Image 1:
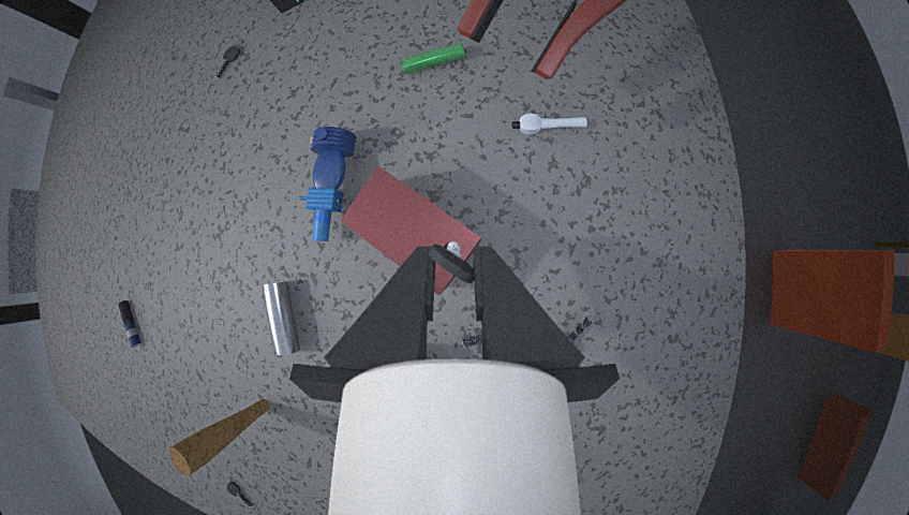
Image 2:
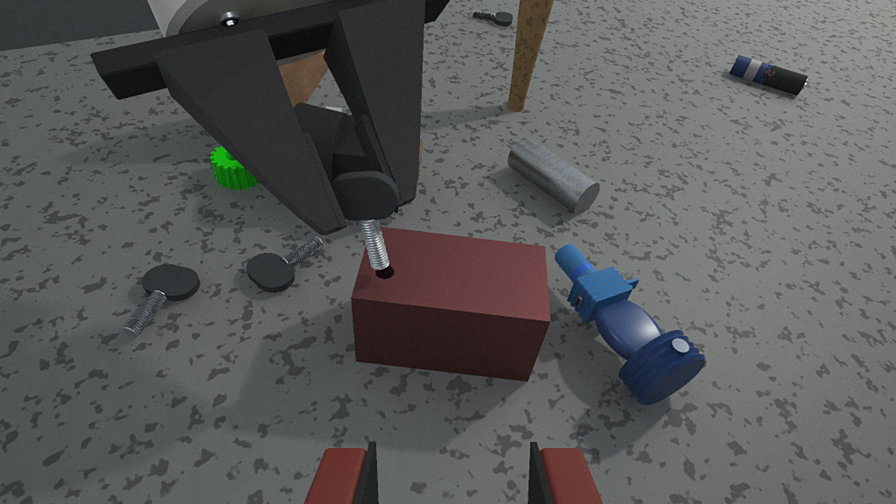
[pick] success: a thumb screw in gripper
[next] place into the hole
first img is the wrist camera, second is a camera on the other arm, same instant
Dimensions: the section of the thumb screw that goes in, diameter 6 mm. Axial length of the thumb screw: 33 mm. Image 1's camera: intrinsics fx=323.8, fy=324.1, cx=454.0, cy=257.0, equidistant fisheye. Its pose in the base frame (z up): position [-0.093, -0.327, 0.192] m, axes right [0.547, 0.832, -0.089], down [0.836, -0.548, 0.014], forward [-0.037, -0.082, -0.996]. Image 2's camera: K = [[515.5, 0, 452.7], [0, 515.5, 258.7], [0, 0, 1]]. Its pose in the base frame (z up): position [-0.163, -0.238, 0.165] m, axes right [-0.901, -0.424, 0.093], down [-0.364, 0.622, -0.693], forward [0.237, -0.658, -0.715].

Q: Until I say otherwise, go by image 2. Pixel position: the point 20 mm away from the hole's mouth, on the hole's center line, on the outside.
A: [384, 227]
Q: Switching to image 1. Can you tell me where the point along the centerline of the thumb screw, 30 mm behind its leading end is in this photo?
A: [453, 266]
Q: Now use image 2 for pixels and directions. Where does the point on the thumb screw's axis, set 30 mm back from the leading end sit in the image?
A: [359, 183]
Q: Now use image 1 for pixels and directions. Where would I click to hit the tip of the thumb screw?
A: [453, 247]
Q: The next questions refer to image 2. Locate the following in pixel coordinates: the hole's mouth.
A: [384, 271]
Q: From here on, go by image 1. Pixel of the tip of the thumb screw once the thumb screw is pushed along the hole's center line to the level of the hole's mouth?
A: [454, 247]
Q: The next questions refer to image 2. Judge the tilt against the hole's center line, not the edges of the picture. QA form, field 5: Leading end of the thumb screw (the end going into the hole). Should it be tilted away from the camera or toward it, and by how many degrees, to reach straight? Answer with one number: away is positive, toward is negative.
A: 11.4°
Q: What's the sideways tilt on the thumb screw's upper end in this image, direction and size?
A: Left, 10.9°
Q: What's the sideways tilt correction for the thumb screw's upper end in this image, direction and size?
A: Right, 10.9°
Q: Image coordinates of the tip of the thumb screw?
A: [380, 264]
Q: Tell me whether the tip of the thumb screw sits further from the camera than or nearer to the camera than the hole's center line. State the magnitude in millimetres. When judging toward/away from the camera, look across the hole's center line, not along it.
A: Nearer, 1.4 mm
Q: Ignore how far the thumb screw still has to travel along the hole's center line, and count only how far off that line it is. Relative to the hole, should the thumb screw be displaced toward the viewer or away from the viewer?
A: Away from the viewer
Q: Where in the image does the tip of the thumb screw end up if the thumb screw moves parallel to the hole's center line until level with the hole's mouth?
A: [380, 274]
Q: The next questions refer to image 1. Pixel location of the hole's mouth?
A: [450, 249]
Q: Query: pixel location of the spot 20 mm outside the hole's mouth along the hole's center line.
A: [445, 248]
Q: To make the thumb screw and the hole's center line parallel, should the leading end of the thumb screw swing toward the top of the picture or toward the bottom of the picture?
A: Down
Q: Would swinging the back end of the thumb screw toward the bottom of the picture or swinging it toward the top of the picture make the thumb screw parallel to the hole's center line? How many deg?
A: Up, 14.9 degrees
